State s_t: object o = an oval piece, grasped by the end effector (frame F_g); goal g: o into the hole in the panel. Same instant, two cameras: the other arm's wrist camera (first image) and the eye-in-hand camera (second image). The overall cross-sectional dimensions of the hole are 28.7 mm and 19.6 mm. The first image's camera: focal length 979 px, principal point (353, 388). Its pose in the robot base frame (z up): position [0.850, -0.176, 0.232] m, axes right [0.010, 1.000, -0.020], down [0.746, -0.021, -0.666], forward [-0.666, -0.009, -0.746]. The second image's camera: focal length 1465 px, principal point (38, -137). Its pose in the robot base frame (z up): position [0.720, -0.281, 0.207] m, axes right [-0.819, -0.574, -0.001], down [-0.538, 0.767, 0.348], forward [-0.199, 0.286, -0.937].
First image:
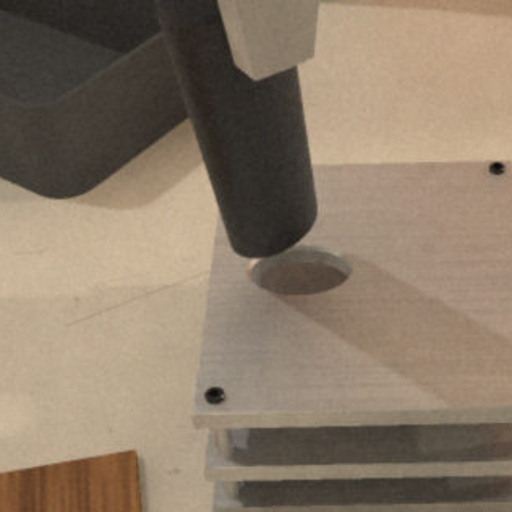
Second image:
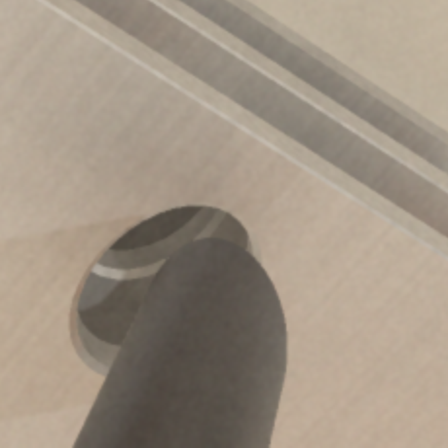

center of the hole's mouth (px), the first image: (299, 269)
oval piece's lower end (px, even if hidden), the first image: (274, 226)
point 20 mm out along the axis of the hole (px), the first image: (295, 213)
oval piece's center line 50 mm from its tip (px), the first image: (248, 111)
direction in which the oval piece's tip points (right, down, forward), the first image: [0.05, 0.37, 0.93]
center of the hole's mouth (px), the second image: (164, 294)
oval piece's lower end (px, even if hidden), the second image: (214, 341)
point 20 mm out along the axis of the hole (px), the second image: (177, 400)
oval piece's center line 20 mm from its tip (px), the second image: (186, 421)
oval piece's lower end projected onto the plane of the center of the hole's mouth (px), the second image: (201, 267)
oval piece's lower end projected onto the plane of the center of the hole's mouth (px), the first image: (278, 266)

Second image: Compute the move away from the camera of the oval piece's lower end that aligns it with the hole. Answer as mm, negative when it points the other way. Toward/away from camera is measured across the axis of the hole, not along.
3

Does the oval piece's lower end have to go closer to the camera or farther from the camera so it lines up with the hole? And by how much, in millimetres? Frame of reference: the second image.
farther, 3 mm

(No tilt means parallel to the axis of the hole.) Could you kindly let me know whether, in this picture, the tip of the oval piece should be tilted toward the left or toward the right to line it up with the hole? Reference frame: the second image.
The tip should be tilted toward the left.

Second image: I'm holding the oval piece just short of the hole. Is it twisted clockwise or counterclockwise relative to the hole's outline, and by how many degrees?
Counterclockwise, 35 degrees.

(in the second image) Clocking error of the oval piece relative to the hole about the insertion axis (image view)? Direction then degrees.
CCW 35 deg

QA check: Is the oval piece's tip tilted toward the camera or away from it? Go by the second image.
The tip is tilted 15° away from the camera.

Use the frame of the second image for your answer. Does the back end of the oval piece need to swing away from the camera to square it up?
Yes
